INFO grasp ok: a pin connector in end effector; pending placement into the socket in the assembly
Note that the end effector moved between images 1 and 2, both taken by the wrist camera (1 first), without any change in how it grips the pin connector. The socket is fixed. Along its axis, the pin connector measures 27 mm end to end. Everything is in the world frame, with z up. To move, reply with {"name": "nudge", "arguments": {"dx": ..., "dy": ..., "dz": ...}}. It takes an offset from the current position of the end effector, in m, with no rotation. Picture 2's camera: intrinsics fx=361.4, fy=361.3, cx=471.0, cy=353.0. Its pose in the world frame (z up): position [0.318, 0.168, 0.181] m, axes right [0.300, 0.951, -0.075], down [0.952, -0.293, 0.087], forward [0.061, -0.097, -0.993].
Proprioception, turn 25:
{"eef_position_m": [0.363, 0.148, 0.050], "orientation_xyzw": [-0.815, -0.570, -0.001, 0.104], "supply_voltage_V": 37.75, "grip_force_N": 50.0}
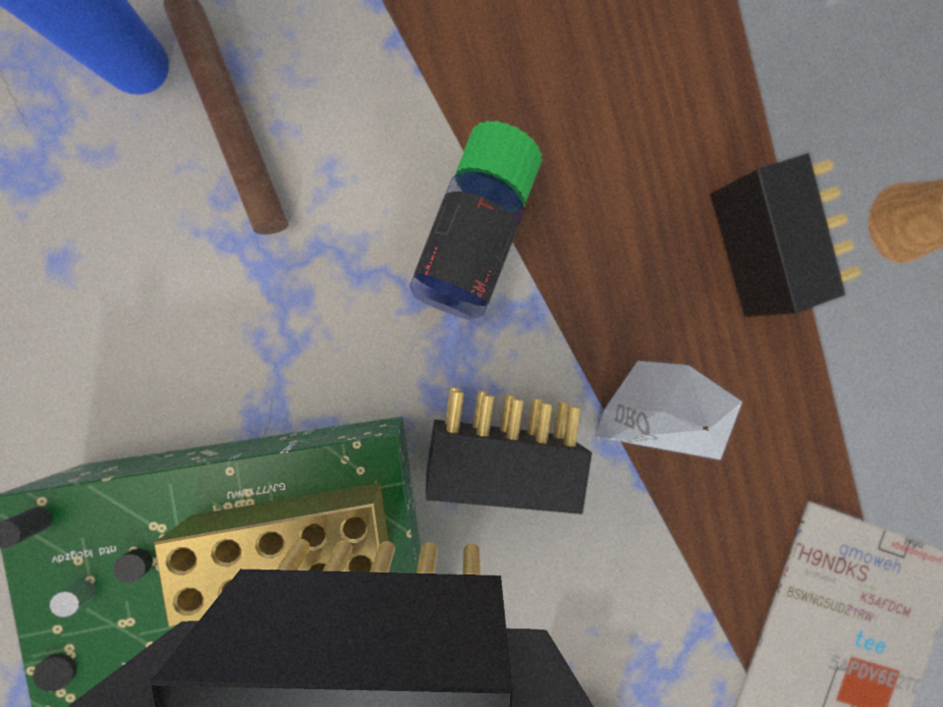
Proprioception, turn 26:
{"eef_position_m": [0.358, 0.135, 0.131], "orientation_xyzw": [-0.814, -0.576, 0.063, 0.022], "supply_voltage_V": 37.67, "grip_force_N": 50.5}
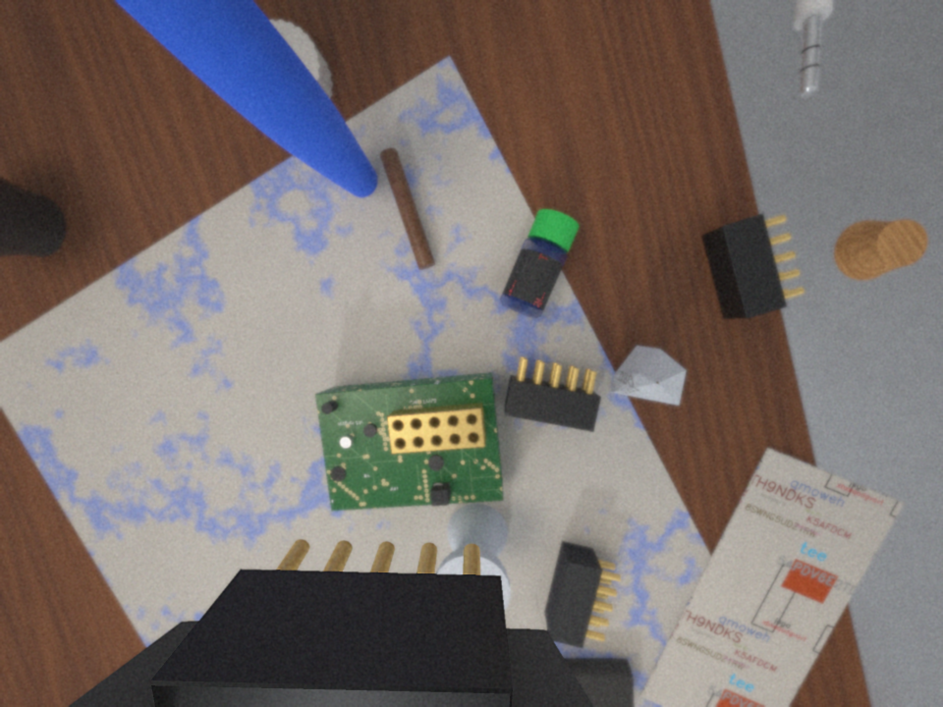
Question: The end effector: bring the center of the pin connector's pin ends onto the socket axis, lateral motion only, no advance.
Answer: {"name": "nudge", "arguments": {"dx": -0.001, "dy": -0.006, "dz": 0.000}}
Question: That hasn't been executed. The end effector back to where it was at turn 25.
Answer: {"name": "nudge", "arguments": {"dx": 0.005, "dy": 0.013, "dz": -0.081}}
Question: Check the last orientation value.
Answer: [-0.814, -0.576, 0.063, 0.022]
